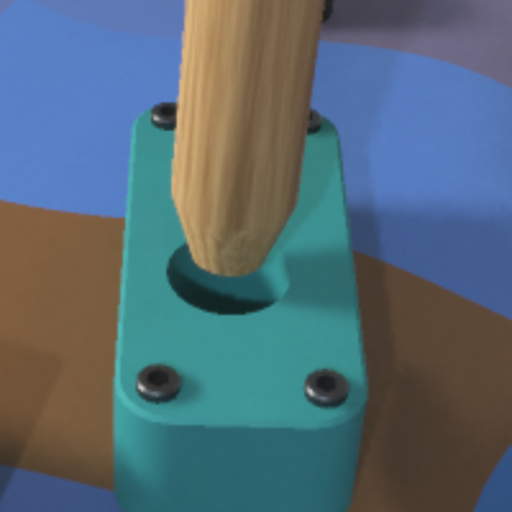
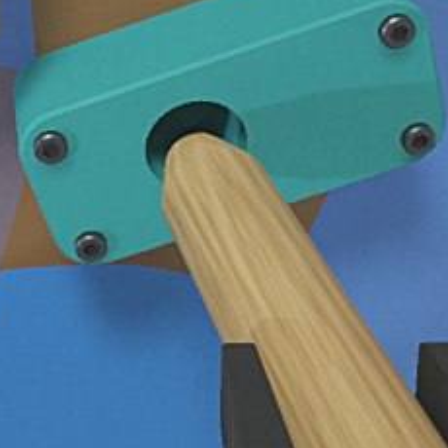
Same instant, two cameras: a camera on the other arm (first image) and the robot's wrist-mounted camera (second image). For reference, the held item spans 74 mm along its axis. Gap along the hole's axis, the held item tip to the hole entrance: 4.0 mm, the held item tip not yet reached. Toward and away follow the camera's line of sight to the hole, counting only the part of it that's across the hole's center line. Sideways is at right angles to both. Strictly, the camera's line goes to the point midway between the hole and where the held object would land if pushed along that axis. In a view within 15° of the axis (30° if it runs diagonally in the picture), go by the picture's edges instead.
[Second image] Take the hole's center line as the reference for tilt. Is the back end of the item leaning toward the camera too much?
No
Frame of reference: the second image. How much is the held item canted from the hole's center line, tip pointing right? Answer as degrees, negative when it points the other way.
-5
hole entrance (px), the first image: (228, 272)
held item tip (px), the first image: (228, 254)
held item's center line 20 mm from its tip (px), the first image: (241, 126)
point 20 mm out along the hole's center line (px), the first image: (236, 155)
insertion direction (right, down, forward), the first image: [-0.05, 0.80, 0.60]
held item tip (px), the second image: (195, 160)
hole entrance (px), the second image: (196, 146)
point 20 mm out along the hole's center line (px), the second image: (224, 218)
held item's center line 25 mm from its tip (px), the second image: (249, 256)
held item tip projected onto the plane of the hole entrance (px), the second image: (190, 146)
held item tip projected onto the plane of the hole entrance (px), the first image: (226, 277)
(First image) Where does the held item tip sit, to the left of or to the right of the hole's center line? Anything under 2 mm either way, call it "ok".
ok
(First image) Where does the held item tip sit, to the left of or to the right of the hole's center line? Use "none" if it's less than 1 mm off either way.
none
